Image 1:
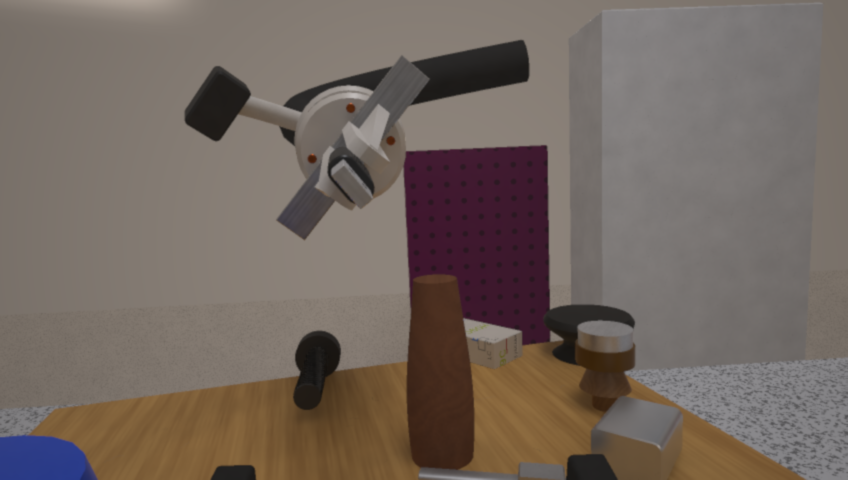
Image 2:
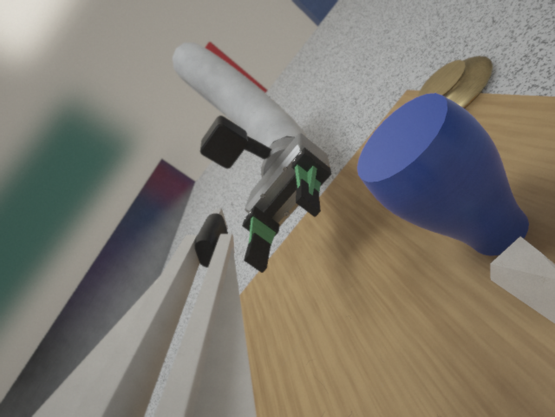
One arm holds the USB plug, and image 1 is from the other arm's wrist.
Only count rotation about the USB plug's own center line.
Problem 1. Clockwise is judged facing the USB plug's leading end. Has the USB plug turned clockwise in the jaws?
Yes
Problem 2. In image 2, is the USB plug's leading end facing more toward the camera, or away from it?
Away
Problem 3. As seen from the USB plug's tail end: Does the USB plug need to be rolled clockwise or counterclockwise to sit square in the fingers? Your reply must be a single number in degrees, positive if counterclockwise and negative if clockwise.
-12
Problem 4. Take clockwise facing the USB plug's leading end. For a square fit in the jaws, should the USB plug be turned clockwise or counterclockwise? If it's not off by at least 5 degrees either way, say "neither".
Counterclockwise
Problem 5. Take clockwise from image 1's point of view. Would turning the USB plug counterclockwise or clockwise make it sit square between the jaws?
Counterclockwise
